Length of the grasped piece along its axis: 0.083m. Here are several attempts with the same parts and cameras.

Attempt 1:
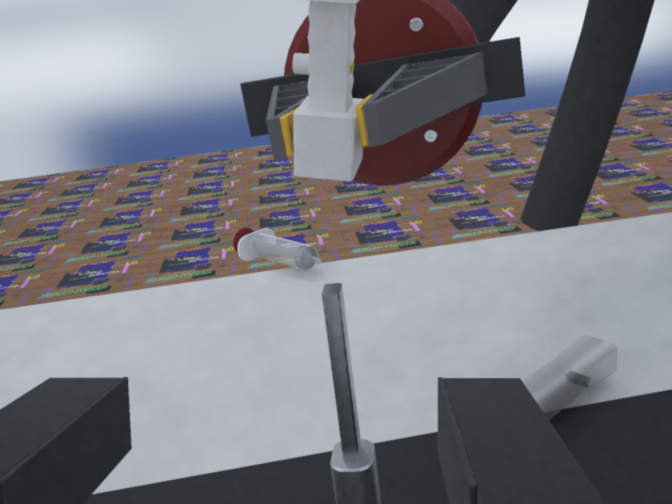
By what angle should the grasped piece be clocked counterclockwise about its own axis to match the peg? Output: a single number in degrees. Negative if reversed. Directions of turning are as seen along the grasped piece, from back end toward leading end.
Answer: +4.1
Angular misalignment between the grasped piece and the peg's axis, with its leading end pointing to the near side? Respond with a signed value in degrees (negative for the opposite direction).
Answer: -7.8
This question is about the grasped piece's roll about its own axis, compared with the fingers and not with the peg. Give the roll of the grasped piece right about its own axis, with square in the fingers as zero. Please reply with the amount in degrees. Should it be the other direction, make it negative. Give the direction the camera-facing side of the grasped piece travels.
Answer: -0.7
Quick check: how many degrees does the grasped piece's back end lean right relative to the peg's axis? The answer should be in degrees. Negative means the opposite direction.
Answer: +7.6
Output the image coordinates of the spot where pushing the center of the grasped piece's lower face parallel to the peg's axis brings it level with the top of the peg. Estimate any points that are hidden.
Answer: [343, 285]

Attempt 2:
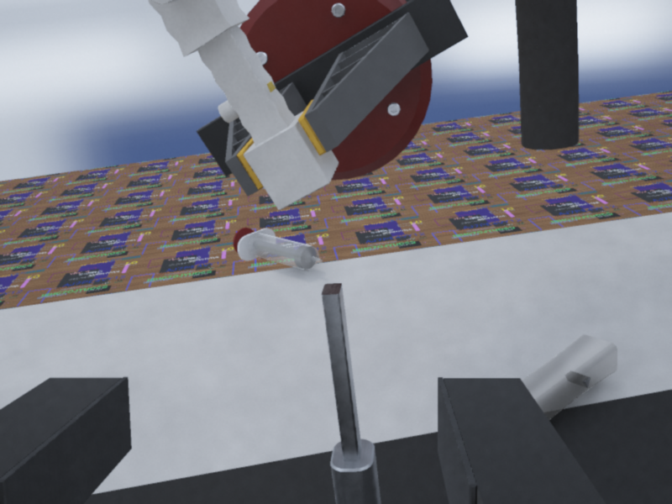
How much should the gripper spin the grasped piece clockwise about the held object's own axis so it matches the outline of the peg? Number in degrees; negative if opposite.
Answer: -2.4
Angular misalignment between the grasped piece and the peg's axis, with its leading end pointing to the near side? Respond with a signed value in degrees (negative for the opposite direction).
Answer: +2.3
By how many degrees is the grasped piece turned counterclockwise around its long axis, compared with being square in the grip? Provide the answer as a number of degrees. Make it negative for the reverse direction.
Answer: -2.4
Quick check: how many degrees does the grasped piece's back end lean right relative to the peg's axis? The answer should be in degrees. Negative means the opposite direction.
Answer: -24.0
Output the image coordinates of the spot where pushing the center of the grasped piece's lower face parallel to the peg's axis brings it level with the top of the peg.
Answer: [324, 295]

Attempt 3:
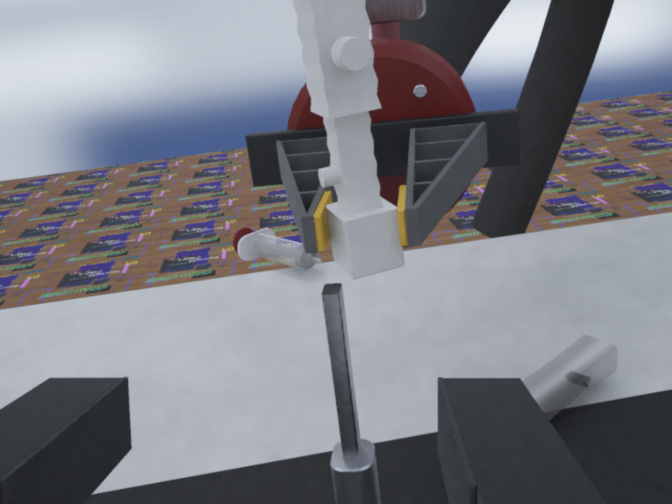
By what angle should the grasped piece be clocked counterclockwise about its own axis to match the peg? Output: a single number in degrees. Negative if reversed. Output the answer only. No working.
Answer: -23.9
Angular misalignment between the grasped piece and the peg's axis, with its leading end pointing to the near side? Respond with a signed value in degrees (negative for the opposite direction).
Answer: -0.8
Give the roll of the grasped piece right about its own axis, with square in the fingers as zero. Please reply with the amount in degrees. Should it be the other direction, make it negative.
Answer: +23.9
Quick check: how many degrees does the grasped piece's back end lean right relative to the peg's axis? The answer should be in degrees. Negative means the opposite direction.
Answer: -2.5
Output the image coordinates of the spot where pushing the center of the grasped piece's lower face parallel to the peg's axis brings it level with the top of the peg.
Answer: [370, 281]

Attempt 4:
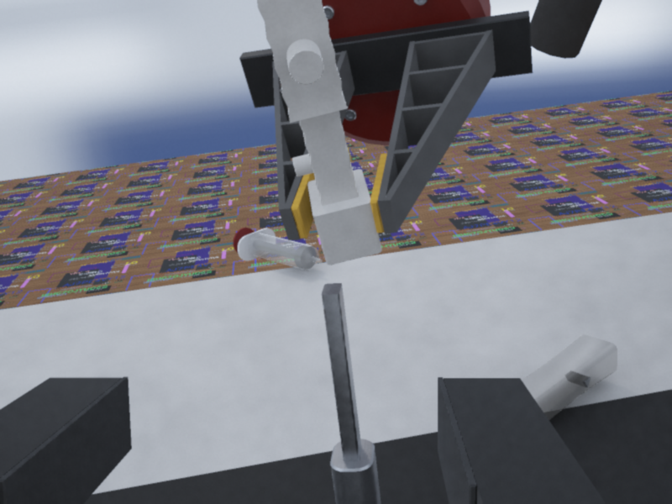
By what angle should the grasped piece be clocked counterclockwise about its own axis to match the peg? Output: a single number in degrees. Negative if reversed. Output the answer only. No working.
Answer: -10.5
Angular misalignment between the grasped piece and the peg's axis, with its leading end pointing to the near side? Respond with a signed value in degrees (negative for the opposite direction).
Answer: -16.1
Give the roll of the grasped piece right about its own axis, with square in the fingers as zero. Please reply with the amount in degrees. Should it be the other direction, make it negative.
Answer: +16.5
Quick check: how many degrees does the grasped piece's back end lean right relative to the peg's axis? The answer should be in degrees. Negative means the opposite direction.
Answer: -6.5
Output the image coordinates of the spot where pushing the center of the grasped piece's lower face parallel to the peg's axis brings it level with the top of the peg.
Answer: [354, 279]

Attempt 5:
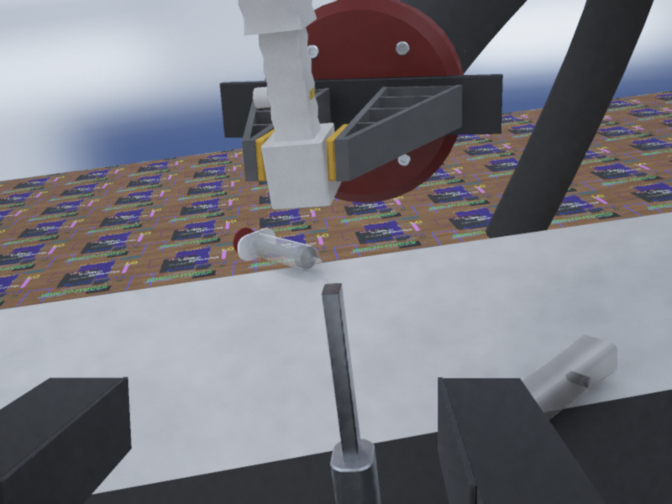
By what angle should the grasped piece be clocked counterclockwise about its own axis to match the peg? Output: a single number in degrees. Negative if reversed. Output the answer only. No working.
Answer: +3.9
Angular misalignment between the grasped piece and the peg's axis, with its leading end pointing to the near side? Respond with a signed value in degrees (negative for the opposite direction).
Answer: -4.5
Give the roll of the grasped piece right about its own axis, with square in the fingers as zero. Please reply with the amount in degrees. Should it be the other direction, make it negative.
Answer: +0.4
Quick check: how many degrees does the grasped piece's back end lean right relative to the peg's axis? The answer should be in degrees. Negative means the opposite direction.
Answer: -1.2
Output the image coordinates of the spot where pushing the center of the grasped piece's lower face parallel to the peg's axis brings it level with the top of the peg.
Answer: [320, 292]

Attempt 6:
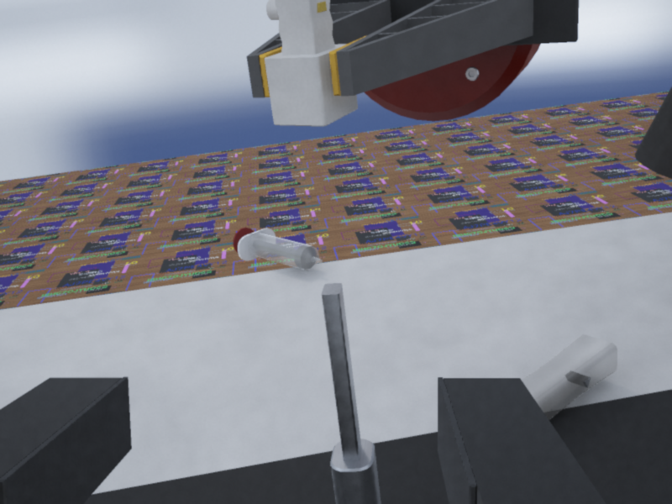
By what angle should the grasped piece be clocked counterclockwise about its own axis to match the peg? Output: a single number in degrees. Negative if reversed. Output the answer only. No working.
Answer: +22.9
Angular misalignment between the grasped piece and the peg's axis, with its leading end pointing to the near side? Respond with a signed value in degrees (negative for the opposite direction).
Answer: -3.6
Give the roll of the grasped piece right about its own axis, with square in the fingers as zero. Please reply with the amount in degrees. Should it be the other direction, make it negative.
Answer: -5.6
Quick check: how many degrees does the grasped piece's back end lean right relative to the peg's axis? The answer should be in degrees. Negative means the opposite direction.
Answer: +0.1
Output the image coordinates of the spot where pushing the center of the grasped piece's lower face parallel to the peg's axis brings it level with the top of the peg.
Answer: [337, 288]
